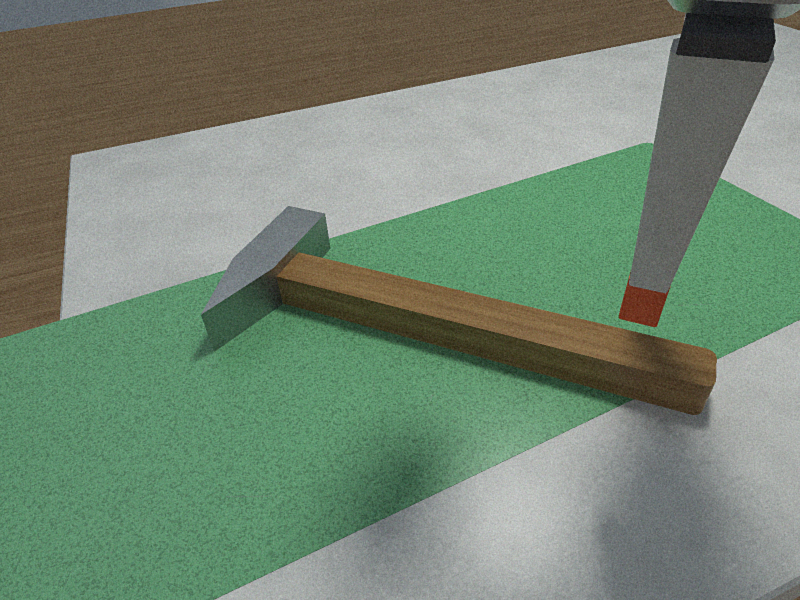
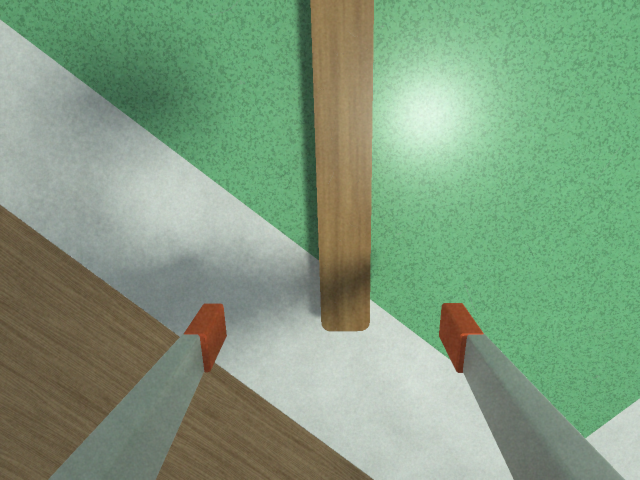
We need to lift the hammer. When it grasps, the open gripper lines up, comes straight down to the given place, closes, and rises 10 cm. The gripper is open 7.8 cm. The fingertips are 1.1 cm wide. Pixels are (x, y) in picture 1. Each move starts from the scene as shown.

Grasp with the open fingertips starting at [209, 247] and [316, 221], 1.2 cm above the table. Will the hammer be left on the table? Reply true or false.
true

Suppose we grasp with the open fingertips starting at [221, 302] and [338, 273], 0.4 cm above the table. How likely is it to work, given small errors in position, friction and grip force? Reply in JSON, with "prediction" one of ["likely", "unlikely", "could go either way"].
{"prediction": "could go either way"}

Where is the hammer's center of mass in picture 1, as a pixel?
[296, 271]
